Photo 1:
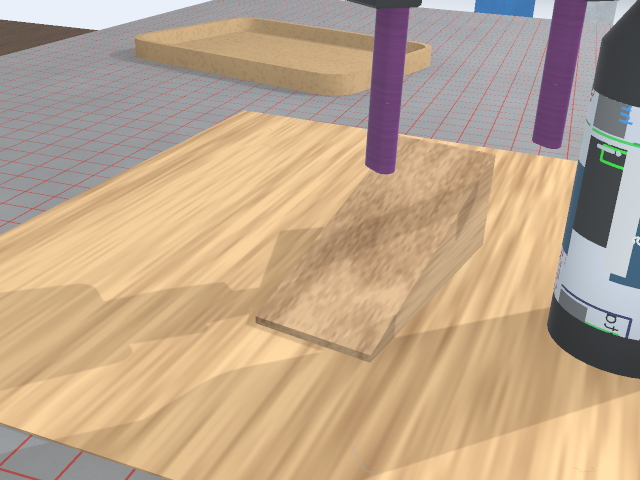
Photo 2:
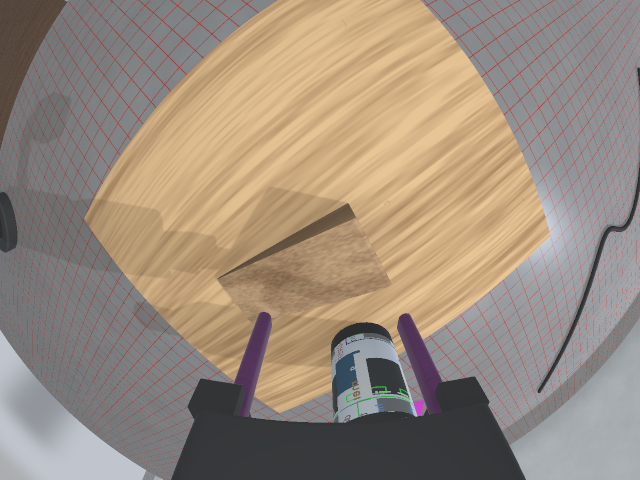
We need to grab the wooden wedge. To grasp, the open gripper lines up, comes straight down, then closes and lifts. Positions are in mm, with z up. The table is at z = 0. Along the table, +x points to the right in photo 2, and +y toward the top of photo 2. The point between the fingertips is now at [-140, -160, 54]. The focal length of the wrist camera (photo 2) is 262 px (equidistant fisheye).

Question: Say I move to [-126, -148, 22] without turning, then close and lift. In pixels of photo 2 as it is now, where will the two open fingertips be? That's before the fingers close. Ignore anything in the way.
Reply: [298, 279] and [407, 280]

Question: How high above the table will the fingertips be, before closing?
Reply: 22 mm

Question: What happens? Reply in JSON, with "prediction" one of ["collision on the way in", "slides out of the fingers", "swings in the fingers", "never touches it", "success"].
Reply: {"prediction": "collision on the way in"}

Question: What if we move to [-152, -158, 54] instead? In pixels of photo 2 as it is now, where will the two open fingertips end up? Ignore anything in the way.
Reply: [253, 317] and [380, 320]

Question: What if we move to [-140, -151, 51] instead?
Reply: [271, 305] and [398, 306]

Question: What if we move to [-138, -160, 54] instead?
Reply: [275, 321] and [401, 322]
